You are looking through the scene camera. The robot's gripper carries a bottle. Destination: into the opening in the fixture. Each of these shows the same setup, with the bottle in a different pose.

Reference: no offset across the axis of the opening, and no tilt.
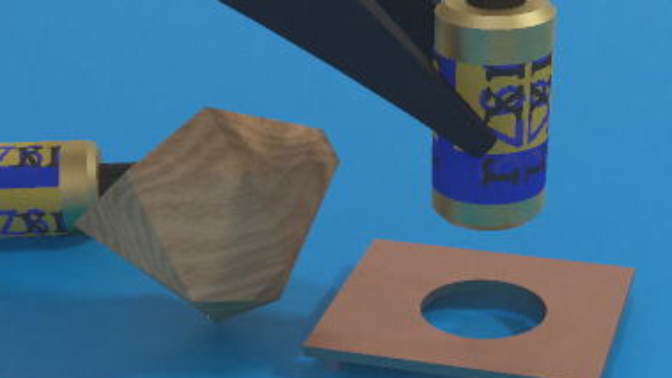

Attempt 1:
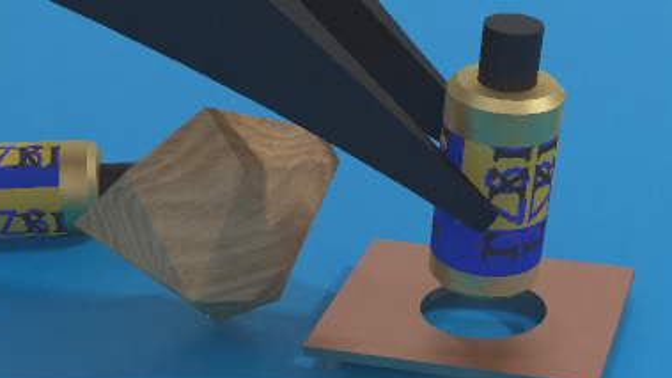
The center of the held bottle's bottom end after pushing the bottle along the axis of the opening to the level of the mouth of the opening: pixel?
(480, 313)

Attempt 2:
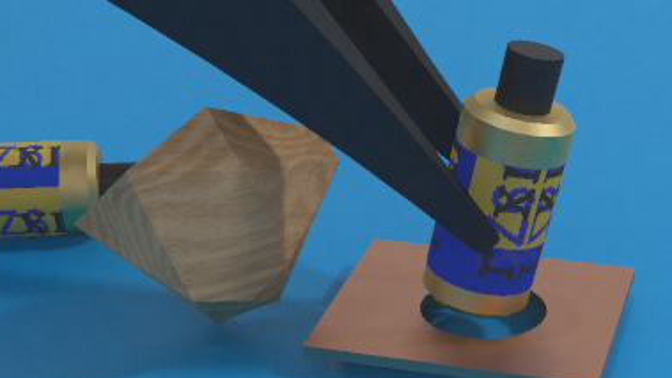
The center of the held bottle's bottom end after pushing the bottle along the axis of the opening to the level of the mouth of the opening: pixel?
(472, 305)

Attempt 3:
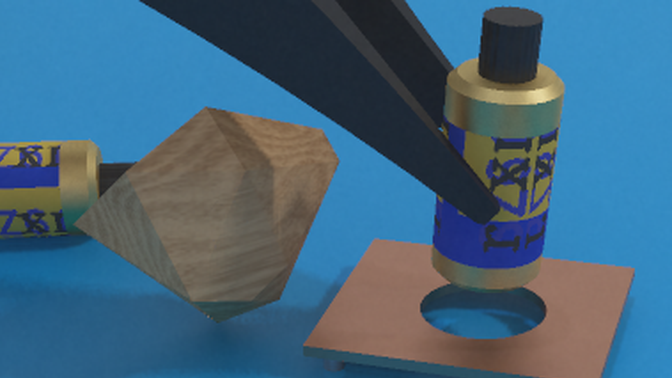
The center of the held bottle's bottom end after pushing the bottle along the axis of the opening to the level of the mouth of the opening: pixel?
(483, 308)
